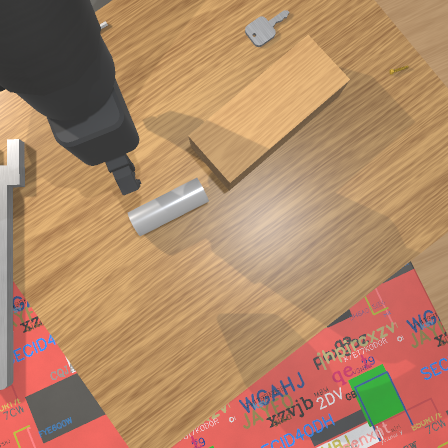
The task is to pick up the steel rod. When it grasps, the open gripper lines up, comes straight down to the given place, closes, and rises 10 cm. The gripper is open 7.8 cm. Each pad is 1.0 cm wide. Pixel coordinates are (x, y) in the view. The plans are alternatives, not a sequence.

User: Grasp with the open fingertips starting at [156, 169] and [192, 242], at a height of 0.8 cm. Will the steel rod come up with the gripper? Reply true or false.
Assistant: true

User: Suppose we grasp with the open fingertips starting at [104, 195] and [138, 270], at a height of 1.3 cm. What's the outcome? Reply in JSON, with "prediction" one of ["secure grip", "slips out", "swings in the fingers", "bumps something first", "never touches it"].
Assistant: {"prediction": "never touches it"}

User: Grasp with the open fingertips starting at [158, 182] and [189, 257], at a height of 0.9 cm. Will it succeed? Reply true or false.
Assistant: true

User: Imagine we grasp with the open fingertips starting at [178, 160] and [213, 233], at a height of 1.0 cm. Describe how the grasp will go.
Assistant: It's held firmly, and lifts cleanly.

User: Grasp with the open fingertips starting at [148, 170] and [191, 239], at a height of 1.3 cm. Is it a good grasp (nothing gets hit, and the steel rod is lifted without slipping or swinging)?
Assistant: Yes.

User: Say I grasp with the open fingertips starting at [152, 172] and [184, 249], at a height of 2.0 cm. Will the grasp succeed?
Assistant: No

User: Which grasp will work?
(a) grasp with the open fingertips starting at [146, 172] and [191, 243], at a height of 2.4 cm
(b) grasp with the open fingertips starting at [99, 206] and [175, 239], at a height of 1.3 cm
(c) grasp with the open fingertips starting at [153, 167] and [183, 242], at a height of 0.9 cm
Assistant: (c)
